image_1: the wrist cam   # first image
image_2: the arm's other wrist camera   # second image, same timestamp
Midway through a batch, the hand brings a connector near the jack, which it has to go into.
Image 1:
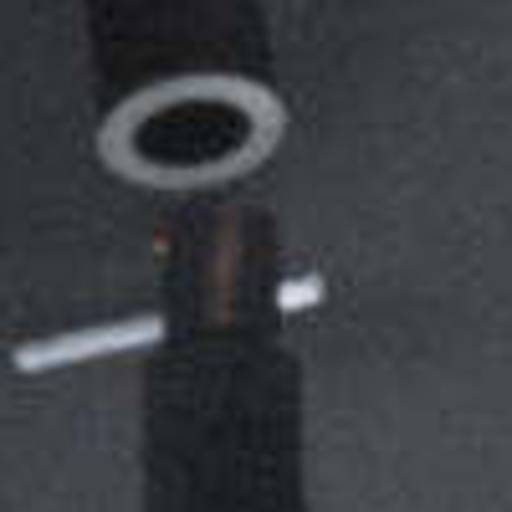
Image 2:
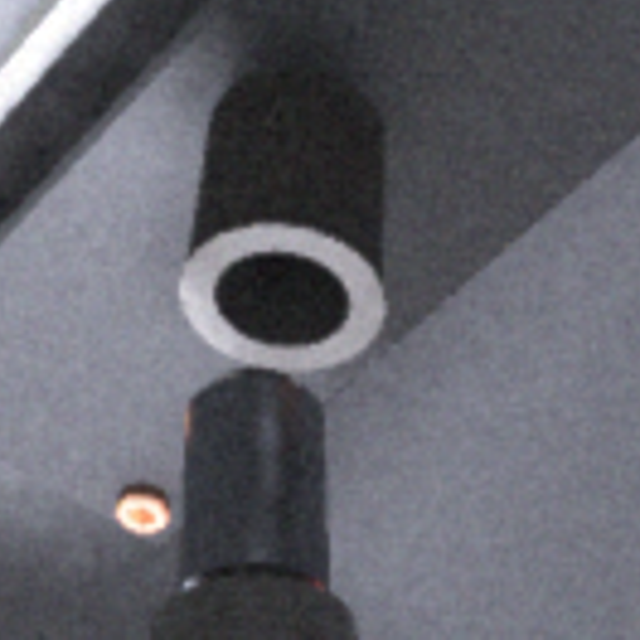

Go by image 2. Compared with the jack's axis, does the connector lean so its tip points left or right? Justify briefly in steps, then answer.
Tip at [255, 395]
10 mm back along its center line: [254, 556]
If it were straight, that would be at [239, 547]
The difference has a component of 16.1 px right
At about 16.19 px/mm, that's 16.1 / 16.19 = 1.0 mm
Its tail end leans asin(1.0 / 10) = 6° that way, so its tip points left
Answer: Left
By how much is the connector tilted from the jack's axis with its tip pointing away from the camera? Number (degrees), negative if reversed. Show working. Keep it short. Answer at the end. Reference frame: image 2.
Tip at [255, 395]
10 mm back along its center line: [254, 556]
If it were straight, that would be at [239, 547]
The difference has a component of 8.3 px away from the camera
At about 10.2 px/mm, that's 8.3 / 10.2 = 0.8 mm
Its tail end leans asin(0.8 / 10) = 5° that way, so its tip points towards the camera
Answer: -5
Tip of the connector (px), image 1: [220, 217]
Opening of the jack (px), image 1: [191, 134]
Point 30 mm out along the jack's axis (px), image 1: [241, 478]
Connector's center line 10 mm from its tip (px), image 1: [221, 329]
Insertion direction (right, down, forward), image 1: [-0.12, -0.95, 0.30]
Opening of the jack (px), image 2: [281, 299]
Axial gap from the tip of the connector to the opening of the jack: 7.8 mm
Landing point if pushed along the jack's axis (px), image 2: [265, 293]
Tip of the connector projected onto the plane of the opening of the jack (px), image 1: [207, 132]
